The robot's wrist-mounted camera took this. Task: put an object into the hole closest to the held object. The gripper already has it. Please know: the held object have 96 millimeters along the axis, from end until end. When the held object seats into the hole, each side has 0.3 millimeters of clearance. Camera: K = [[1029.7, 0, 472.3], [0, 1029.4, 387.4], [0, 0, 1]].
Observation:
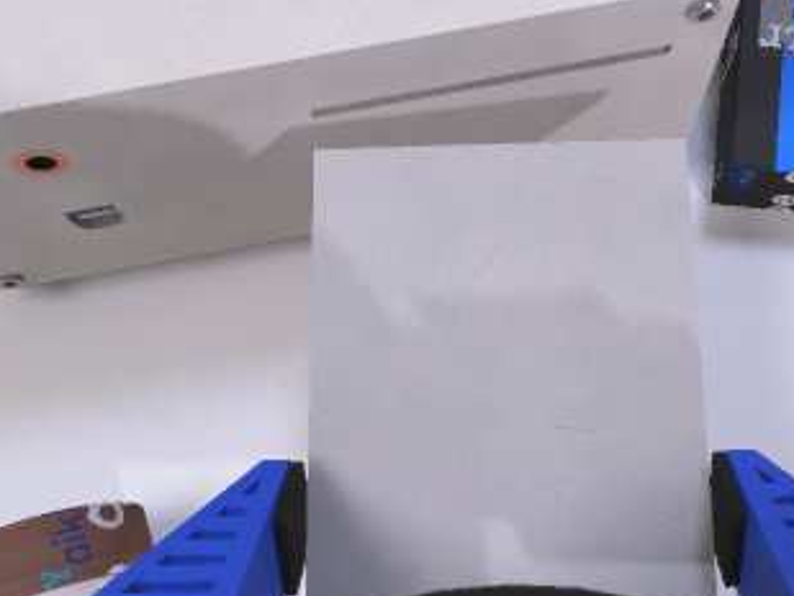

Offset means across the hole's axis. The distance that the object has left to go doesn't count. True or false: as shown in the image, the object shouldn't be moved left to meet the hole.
True
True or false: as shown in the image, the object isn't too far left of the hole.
False
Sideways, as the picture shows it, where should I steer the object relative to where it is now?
Further right
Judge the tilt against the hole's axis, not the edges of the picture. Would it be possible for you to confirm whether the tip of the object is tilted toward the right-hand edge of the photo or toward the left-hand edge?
It is tilted toward the right-hand edge.
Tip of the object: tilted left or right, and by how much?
Right by 9°
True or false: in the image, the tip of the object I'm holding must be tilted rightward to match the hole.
False
